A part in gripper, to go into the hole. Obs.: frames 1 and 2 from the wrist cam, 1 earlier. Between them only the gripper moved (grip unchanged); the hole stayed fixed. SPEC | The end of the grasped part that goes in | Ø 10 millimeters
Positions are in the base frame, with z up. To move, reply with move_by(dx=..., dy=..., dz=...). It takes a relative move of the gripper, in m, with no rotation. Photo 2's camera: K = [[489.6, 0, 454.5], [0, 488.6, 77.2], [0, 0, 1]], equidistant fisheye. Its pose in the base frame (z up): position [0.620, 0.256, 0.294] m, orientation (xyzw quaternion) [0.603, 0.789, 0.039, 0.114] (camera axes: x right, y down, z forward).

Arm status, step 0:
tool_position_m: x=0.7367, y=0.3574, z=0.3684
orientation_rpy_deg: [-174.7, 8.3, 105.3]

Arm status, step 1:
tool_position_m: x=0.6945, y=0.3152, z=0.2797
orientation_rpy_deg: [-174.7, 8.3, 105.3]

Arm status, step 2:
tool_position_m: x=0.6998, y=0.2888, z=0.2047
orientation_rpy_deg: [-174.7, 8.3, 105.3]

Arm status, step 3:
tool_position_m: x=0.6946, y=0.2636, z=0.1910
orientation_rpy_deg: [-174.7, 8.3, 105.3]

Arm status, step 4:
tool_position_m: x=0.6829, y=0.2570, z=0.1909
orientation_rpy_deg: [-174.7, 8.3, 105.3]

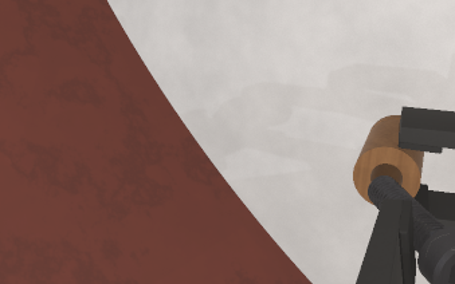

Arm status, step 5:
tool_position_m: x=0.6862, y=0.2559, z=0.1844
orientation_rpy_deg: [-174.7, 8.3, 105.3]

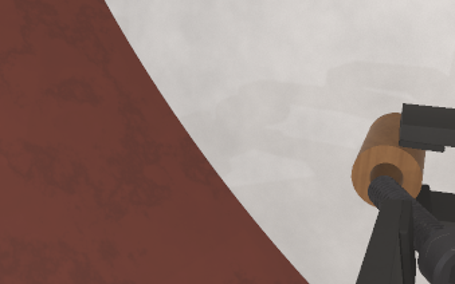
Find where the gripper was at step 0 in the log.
x=0.7367, y=0.3574, z=0.3684

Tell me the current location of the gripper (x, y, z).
x=0.6862, y=0.2559, z=0.1844
